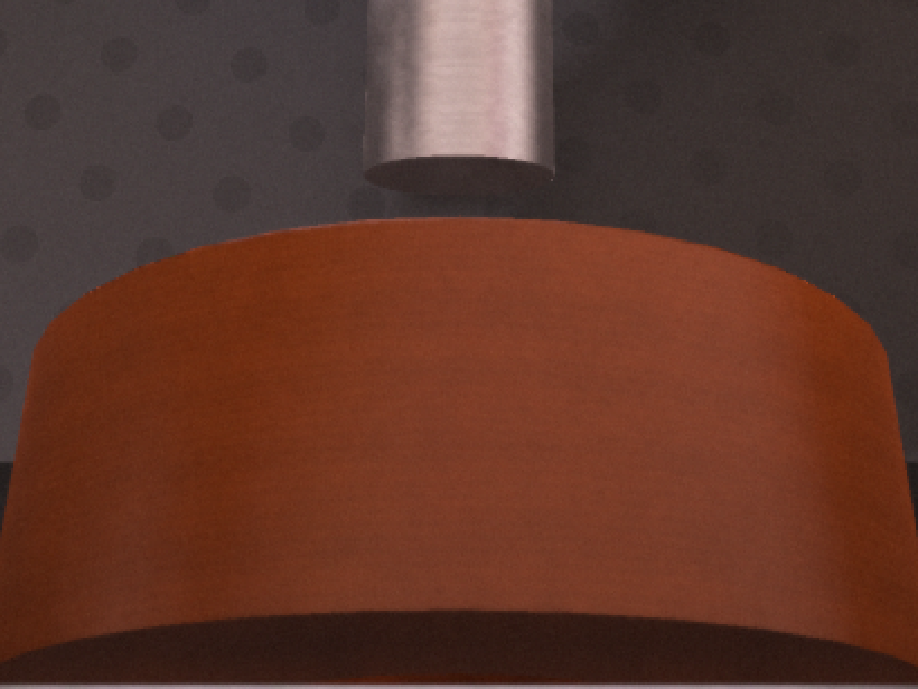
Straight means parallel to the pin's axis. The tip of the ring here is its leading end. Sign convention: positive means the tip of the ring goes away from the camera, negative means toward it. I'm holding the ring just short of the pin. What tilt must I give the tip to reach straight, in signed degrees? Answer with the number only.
-15.5
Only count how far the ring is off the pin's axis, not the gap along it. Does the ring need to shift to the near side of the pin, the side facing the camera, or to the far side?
far
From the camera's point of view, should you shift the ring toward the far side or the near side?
The far side
